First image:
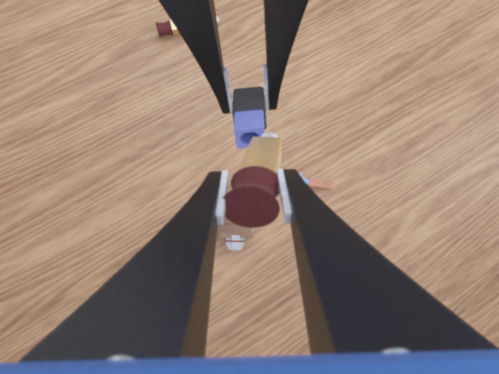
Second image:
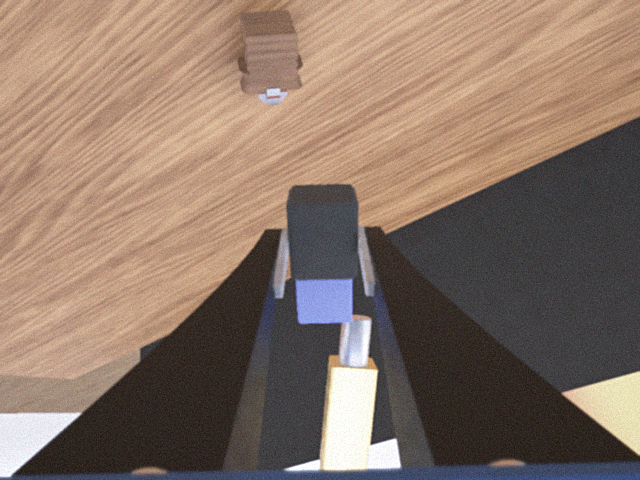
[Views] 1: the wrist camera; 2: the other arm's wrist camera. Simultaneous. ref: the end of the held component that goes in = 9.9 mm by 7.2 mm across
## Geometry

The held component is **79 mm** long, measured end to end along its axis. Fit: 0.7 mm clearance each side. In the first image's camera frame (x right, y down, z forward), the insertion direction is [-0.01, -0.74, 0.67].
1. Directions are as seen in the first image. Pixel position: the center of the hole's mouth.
[250, 138]
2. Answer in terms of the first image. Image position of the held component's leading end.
[269, 138]
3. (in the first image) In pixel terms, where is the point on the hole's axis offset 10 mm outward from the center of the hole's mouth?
[250, 149]
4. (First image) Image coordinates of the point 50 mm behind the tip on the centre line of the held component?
[259, 173]
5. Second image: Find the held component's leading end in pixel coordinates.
[357, 317]
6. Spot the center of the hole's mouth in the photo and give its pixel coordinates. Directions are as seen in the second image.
[324, 309]
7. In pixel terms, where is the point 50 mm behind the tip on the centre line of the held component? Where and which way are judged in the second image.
[343, 460]
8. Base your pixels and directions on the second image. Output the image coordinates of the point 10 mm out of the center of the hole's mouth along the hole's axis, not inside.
[325, 333]
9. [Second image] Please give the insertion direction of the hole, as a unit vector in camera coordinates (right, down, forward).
[-0.02, -0.89, -0.45]
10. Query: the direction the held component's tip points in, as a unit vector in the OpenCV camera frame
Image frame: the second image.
[0.09, -0.99, -0.06]
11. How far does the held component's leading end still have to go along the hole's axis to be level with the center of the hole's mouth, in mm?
3 mm
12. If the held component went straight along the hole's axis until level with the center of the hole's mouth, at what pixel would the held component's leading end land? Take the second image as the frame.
[357, 310]
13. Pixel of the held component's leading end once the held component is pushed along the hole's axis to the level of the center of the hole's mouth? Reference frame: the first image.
[268, 135]
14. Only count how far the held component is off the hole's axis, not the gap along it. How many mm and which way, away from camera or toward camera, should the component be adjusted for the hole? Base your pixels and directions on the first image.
1 mm away from the camera.
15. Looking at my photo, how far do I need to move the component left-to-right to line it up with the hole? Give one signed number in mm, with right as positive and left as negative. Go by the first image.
-11 mm
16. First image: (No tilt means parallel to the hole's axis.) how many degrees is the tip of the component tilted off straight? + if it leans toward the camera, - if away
-23°
